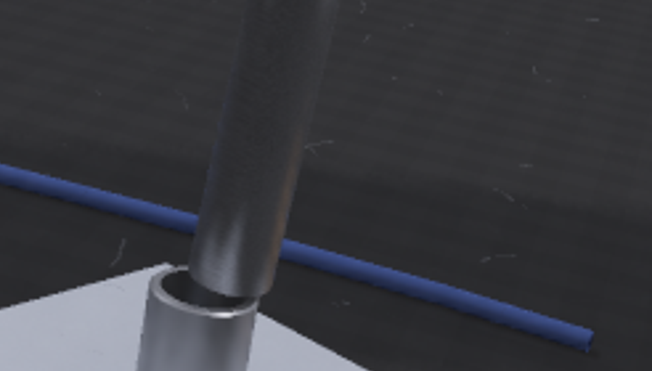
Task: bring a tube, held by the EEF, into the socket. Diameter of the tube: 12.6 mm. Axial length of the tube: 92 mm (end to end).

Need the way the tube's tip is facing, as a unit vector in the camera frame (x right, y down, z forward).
[-0.16, 0.92, 0.36]
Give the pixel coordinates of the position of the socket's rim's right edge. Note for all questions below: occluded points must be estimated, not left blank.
x=248, y=296
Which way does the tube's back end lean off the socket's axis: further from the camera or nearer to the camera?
nearer
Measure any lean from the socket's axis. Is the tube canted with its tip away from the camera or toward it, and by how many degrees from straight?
Tip away from the camera, 4°
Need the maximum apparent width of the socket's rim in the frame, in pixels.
89 px
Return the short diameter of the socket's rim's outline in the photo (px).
36 px
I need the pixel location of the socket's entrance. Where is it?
x=204, y=289
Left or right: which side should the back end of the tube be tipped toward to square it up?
Left
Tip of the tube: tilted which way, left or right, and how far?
3° to the left
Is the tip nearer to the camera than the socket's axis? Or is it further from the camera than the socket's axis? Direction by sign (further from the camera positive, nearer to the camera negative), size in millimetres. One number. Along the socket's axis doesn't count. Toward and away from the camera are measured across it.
2.4
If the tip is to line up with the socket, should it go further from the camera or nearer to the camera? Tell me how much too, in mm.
nearer, 2.4 mm
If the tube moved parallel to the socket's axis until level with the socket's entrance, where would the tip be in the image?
x=228, y=286
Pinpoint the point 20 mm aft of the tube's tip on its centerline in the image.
x=257, y=152
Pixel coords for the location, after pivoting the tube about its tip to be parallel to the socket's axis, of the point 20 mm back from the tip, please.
x=251, y=147
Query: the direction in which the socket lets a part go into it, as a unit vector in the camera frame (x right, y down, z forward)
[-0.12, 0.95, 0.29]
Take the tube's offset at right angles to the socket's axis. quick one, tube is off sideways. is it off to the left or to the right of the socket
to the right
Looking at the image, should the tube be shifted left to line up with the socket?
Yes
